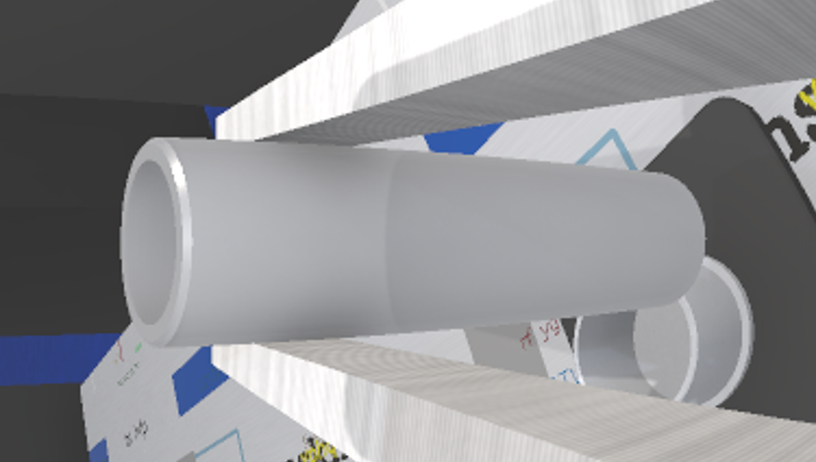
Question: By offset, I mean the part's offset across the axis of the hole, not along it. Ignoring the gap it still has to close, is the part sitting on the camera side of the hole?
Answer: Yes
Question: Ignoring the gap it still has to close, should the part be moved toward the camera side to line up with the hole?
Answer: No
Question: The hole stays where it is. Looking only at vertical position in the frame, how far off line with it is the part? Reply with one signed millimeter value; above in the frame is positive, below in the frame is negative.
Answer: +19.6 mm
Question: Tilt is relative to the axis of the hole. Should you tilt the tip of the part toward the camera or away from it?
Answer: away
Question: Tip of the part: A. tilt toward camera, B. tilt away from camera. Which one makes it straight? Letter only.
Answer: B
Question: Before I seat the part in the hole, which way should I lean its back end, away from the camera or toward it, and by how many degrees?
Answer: Toward the camera, by 5 degrees.
